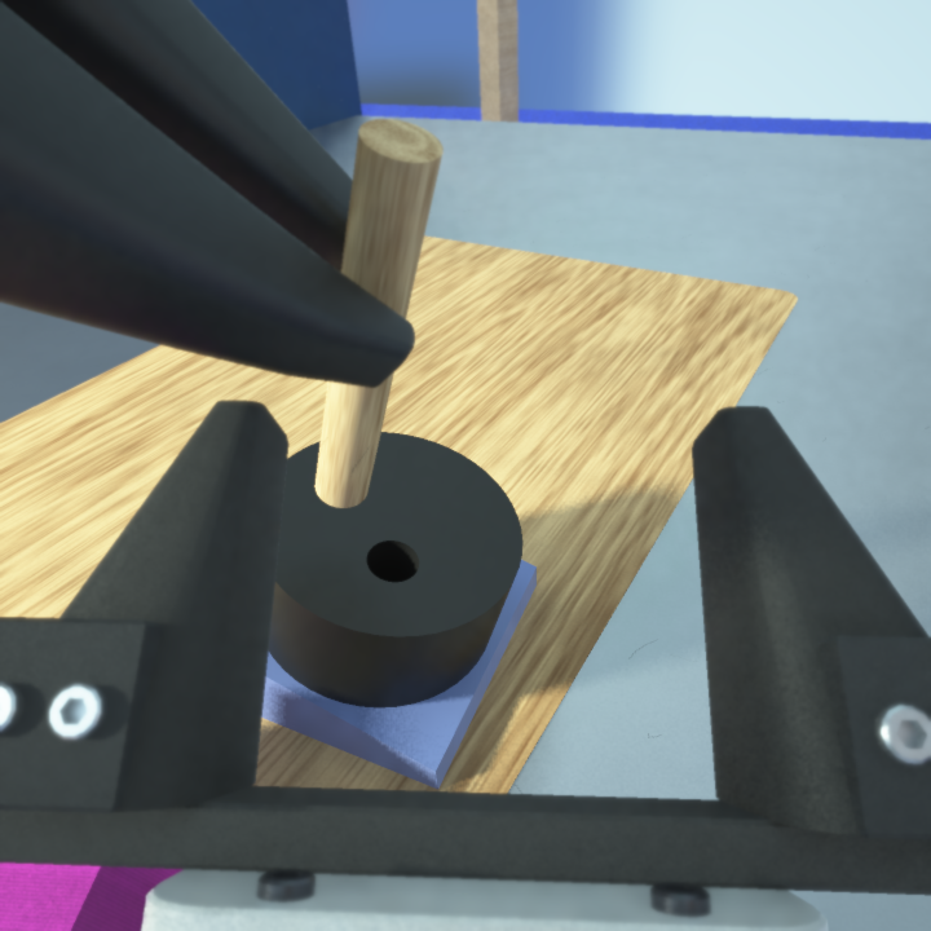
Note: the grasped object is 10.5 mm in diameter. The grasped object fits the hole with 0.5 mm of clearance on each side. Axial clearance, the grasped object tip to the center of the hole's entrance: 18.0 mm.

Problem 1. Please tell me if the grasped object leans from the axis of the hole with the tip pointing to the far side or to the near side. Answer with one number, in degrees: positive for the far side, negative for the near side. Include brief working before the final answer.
If it were straight, the grasped object would be seen about 44° from end-on
It's seen about 38° from end-on
Its tail end leans 44 - 38 = 6° to the near side, so its tip points to the far side
So: 6
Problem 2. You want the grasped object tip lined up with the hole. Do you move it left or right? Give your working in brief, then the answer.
Tip at (341, 486), hole at (393, 560)
Gap along the axis ≈ 18.0 mm
Pushed straight in, it lands at (335, 544)
Its miss has a component of 59.9 px left
Scale that way ≈ 4.66 px/mm
Offset = 59.9 / 4.66 = 12.9 mm
So: right
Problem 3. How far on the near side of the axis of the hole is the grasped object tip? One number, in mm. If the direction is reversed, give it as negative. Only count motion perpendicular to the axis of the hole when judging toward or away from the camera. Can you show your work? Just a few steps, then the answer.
Tip at (341, 486), hole at (393, 560)
Gap along the axis ≈ 18.0 mm
Pushed straight in, it lands at (335, 544)
Its miss has a component of 7.7 px to the far side
Scale that way ≈ 3.61 px/mm
Offset = 7.7 / 3.61 = 2.1 mm
So: -2.1
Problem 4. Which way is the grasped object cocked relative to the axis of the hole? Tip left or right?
left
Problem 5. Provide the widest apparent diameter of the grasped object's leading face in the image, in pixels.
53
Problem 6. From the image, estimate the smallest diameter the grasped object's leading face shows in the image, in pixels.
41
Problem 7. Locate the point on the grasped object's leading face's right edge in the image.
(367, 491)
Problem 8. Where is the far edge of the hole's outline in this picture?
(395, 540)
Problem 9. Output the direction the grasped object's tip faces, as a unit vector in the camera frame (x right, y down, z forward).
[-0.24, 0.63, 0.74]
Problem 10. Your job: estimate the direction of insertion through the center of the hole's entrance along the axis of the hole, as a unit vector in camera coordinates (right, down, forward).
[-0.20, 0.72, 0.67]
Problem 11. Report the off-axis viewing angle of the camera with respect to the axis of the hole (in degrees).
39
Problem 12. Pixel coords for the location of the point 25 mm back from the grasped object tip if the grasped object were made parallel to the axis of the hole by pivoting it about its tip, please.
(353, 386)
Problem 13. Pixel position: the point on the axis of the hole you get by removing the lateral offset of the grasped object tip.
(405, 504)
